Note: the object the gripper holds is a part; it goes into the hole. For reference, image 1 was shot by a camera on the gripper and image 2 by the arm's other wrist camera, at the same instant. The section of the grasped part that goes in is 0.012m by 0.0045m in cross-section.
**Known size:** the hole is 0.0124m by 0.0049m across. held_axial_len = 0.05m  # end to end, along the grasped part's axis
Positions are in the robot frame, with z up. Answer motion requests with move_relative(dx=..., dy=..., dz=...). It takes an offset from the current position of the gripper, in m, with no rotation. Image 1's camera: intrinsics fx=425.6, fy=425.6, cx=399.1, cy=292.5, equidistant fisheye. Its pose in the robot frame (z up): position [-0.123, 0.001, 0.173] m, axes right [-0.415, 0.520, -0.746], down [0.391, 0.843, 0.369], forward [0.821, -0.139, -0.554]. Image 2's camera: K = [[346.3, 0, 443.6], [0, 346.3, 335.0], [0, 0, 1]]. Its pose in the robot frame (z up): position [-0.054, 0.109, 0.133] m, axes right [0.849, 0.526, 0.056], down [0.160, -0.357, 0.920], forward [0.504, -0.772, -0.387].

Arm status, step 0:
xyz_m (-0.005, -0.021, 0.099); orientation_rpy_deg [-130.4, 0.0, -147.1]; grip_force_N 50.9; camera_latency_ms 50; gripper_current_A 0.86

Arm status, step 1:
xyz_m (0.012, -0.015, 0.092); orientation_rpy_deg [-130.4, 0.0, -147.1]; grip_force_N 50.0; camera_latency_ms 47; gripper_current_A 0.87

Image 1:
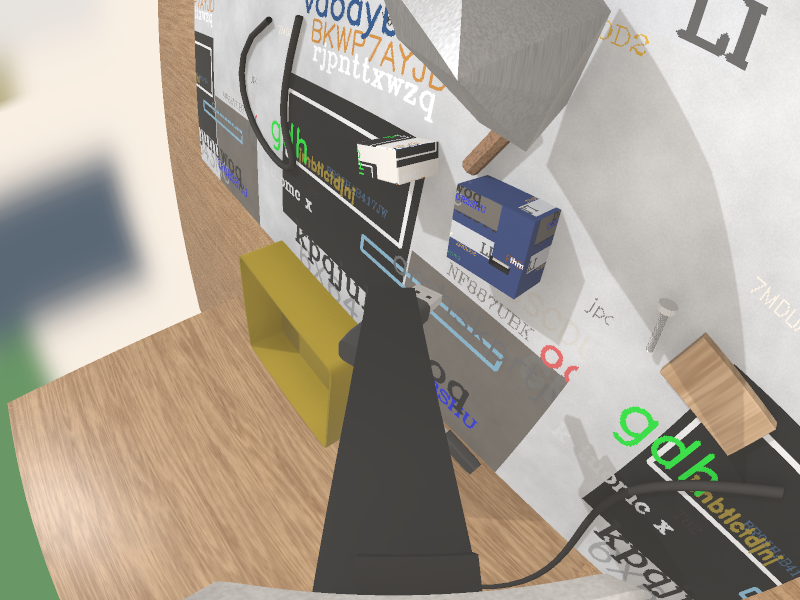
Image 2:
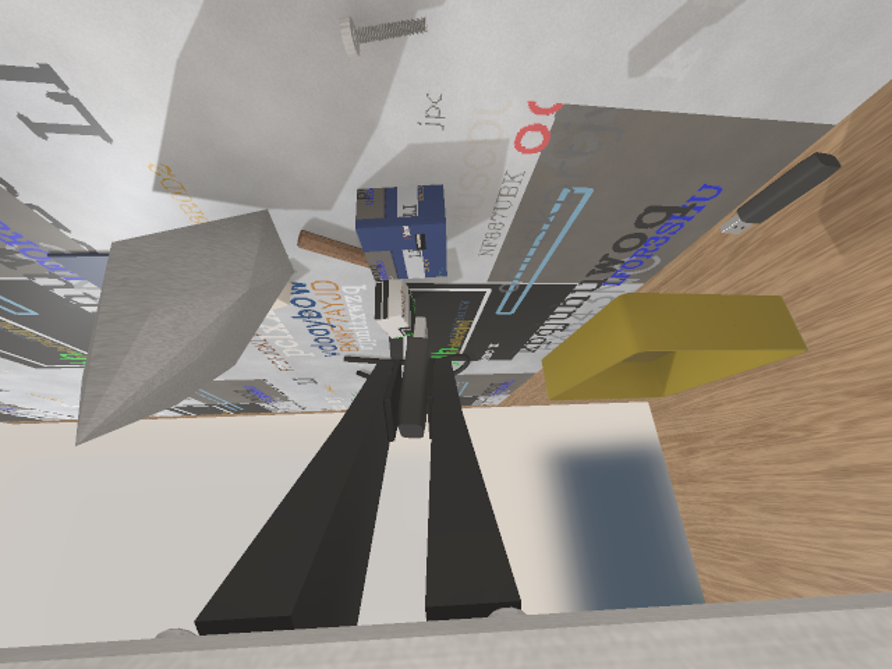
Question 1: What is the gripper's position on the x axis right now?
0.012

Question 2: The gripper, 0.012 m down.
move_relative(dx=0.000, dy=0.000, dz=-0.012)
